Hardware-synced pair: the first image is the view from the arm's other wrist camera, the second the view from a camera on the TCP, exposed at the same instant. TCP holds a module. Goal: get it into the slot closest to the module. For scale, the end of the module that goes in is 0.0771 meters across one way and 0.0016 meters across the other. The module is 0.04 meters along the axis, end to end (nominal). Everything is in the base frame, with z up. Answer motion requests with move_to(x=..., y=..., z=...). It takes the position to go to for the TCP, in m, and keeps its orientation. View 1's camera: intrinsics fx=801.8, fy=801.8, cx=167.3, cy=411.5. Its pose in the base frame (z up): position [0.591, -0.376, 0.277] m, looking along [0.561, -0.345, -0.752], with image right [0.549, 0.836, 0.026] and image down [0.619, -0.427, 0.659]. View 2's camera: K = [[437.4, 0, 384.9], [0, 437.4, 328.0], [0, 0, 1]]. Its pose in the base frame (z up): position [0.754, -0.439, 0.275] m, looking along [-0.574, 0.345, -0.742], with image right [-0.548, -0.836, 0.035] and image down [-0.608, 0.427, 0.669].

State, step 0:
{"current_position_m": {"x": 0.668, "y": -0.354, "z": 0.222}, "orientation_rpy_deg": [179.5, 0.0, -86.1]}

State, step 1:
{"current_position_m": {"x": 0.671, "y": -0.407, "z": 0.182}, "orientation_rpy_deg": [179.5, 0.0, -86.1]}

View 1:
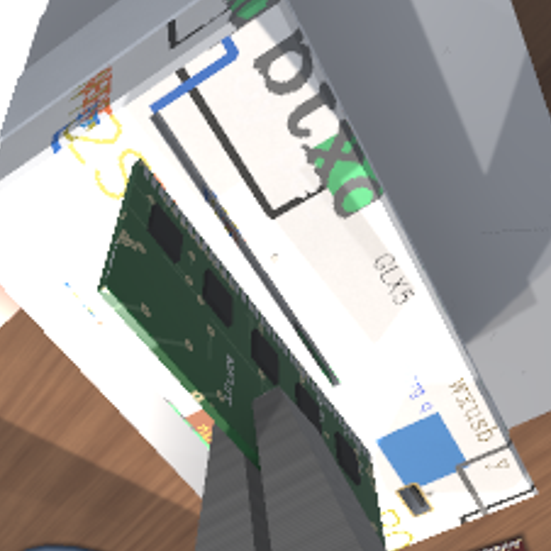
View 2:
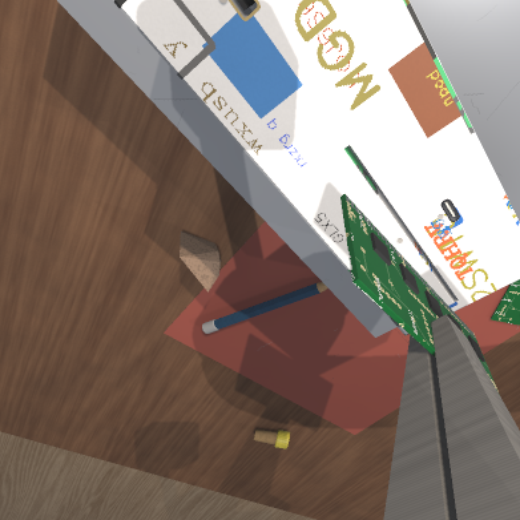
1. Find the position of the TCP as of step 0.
{"x": 0.668, "y": -0.354, "z": 0.222}

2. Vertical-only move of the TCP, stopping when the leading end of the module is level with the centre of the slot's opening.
move_to(x=0.671, y=-0.407, z=0.158)

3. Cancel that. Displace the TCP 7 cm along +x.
move_to(x=0.741, y=-0.407, z=0.182)
